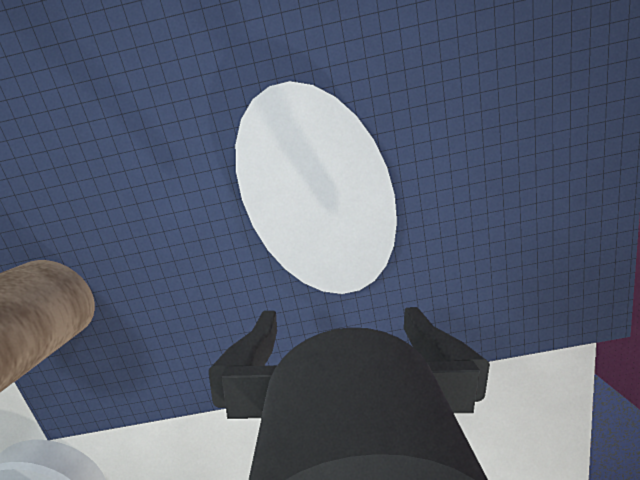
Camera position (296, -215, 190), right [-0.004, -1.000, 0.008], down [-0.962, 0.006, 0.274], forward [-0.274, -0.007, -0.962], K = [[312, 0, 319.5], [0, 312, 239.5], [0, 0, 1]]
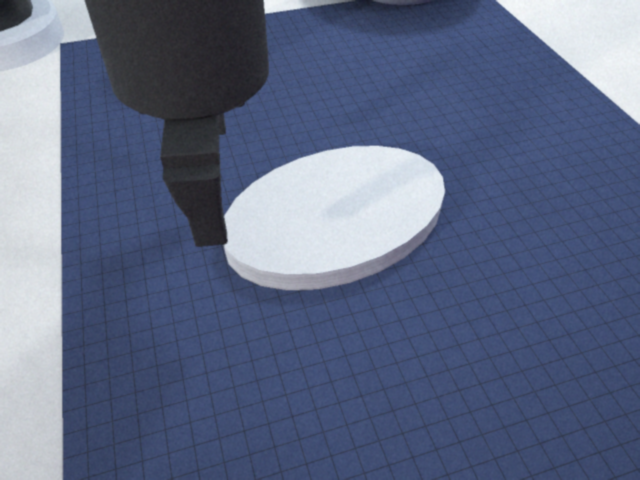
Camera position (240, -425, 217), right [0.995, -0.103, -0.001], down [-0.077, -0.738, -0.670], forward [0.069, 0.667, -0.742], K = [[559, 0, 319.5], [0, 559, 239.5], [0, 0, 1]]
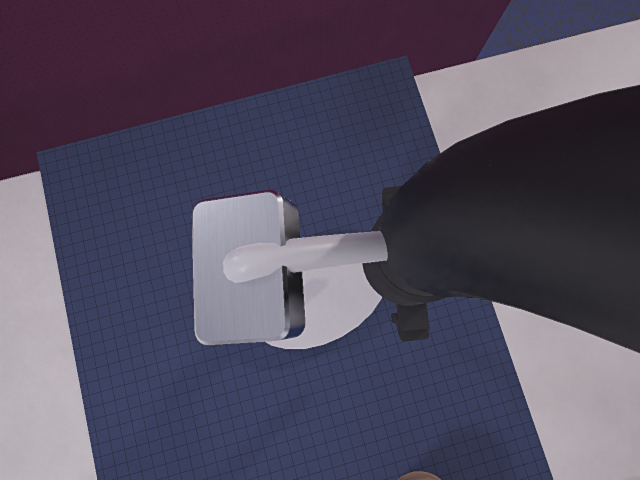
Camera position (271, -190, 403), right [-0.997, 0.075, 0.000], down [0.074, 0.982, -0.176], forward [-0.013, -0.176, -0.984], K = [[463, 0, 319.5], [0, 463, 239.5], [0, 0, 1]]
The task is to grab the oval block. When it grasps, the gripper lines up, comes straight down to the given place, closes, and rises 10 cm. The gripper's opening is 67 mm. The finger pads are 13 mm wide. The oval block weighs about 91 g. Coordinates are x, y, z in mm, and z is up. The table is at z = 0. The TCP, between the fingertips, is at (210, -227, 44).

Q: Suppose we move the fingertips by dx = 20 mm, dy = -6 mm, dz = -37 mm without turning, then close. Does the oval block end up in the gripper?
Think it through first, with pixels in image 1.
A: Open fingertips: (292, 262) and (399, 259)
Their height above the table: 7 mm
Way in: a finger hits the oval block at (292, 273).
Answer: No

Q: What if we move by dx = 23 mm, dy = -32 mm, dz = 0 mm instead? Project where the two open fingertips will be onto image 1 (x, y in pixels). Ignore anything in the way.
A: (338, 281) and (470, 278)

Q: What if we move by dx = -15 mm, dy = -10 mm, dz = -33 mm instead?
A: (299, 315) and (403, 313)

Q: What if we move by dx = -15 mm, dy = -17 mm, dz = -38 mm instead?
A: (310, 311) and (412, 309)
